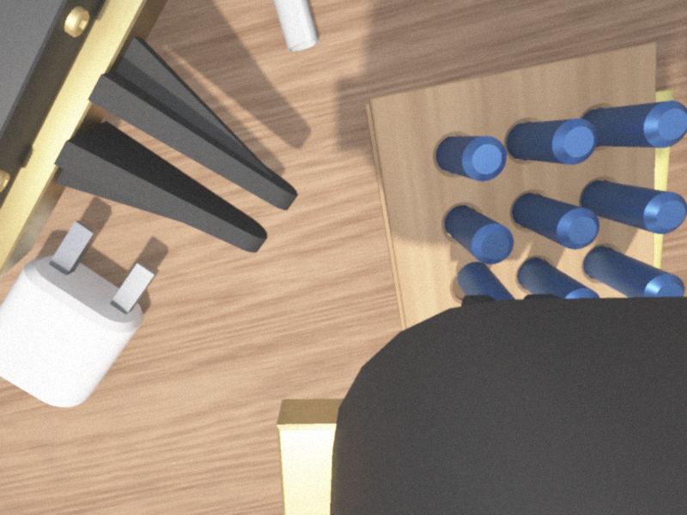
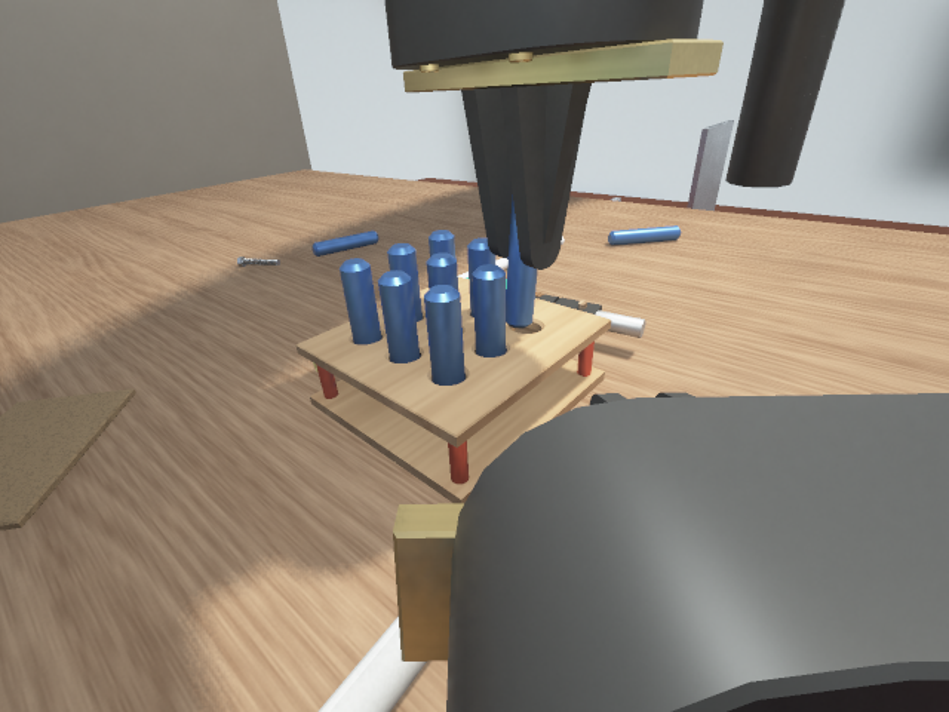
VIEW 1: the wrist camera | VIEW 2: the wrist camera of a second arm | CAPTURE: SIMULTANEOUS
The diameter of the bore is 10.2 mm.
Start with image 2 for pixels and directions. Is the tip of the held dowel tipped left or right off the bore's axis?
left
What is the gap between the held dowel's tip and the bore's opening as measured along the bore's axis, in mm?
1.7 mm
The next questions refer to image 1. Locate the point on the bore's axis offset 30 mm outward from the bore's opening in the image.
(508, 331)
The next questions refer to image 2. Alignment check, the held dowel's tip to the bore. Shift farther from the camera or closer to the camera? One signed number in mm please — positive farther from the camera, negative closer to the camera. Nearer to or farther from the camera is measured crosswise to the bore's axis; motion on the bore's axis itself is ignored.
3.1
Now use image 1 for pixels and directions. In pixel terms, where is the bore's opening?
(470, 286)
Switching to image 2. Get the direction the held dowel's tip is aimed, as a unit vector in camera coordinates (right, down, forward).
[-0.03, 0.91, 0.42]
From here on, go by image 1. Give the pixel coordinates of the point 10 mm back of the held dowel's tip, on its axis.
(483, 290)
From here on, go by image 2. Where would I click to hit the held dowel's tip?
(517, 325)
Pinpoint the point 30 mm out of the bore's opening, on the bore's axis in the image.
(528, 238)
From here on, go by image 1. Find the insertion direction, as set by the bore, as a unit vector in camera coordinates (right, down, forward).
[0.00, -0.27, 0.96]
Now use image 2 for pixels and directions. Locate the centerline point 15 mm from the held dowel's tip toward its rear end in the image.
(521, 281)
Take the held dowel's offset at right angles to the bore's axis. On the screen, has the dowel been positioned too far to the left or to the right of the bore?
It has been positioned too far to the left.
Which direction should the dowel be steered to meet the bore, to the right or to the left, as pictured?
It should be steered to the right.
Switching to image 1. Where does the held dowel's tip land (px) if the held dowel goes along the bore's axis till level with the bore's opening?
(470, 272)
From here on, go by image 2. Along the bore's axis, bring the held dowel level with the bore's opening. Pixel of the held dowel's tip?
(517, 329)
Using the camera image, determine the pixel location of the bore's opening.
(526, 325)
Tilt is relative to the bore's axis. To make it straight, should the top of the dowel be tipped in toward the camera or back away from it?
It should be tipped 5.7 degrees in toward the camera.
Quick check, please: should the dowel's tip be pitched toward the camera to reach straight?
No
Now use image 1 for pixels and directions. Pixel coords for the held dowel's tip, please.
(472, 274)
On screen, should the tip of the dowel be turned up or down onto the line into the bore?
down
